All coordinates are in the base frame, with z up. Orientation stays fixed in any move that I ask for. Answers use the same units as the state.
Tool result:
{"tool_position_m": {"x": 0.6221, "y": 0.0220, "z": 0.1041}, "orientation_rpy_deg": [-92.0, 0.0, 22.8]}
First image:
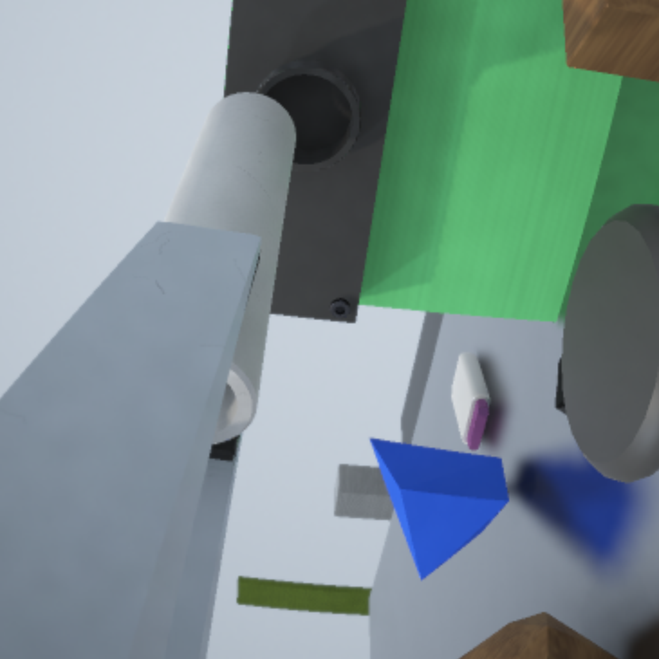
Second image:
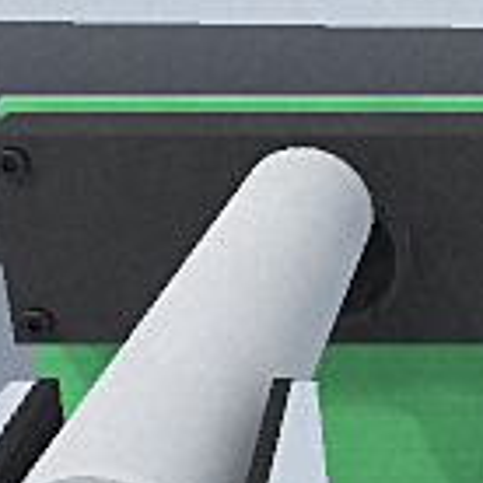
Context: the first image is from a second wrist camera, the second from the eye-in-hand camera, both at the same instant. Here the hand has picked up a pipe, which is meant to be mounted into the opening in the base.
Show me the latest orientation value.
[-92.0, 0.0, 22.8]
